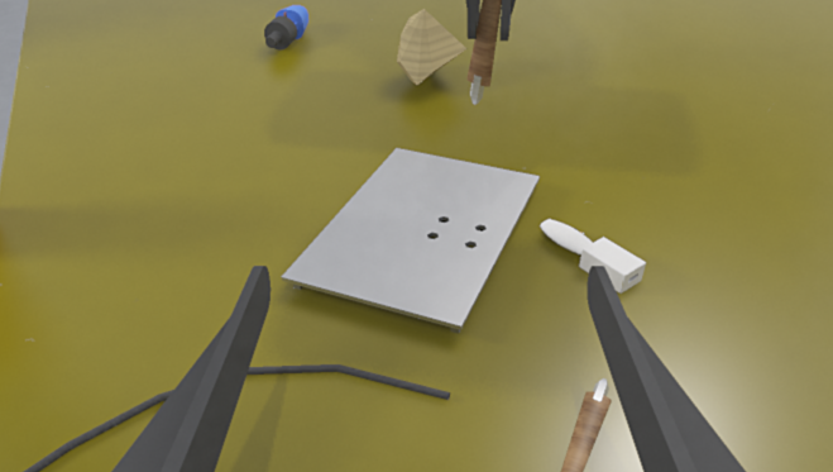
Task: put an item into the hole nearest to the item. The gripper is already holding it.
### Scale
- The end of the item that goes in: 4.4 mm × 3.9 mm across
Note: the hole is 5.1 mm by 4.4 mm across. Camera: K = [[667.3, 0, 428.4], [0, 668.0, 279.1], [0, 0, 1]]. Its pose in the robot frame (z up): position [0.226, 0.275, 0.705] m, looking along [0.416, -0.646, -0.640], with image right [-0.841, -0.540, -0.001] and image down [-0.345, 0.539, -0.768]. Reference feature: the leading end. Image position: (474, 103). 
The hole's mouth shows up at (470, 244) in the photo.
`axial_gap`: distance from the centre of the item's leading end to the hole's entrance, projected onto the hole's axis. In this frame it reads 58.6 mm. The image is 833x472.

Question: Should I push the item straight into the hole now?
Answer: Not yet. Swing the item's rear end 6° left and 4° away from the camera, pivoting on its leading end. Twist it 2° counterclockwise, as seen from its rear end. Shift the item 1 mm right and 1 mm towards the camera. Then guide it straight in.
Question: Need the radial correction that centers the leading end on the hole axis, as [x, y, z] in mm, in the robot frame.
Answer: [-1.3, 0.3, 0.0]
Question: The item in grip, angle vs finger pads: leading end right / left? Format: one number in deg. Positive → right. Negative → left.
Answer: -7
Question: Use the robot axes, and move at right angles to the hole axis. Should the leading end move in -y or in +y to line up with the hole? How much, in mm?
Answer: 0 mm
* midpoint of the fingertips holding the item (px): (488, 37)
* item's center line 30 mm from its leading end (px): (489, 15)
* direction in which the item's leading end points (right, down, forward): [-0.10, 0.71, 0.70]
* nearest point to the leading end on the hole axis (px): (477, 104)
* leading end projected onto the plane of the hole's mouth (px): (468, 243)
